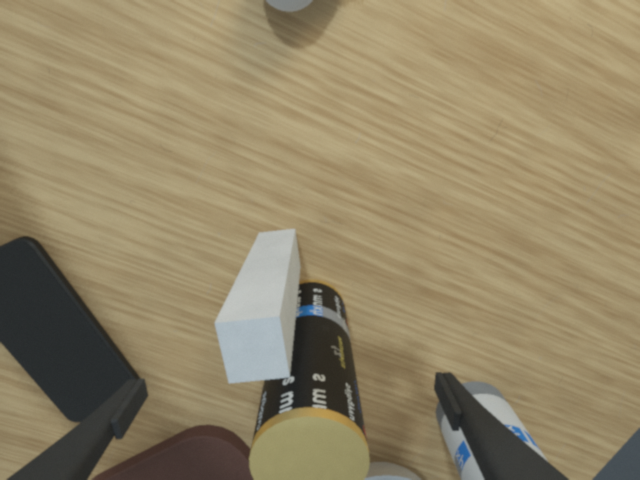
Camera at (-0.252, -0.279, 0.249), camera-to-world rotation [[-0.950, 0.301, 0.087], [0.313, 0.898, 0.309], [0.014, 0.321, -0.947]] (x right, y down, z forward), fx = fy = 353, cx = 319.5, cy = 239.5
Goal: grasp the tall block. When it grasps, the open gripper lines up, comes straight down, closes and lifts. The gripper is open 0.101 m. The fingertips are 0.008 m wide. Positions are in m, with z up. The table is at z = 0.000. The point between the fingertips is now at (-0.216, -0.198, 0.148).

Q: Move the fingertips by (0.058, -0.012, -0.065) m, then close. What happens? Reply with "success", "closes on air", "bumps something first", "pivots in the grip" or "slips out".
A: bumps something first

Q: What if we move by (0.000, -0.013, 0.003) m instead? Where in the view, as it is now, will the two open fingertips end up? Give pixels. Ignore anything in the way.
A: (124, 361) and (428, 355)

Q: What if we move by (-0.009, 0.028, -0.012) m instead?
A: (211, 414) and (460, 408)

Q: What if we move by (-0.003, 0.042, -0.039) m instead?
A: (228, 394) and (433, 389)

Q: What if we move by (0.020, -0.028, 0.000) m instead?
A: (52, 336) and (357, 330)

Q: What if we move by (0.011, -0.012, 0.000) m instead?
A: (102, 367) and (396, 361)

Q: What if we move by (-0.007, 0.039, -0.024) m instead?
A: (225, 412) and (450, 406)

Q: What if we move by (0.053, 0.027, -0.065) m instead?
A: (135, 364) and (315, 360)

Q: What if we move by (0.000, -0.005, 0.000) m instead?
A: (140, 375) and (431, 369)
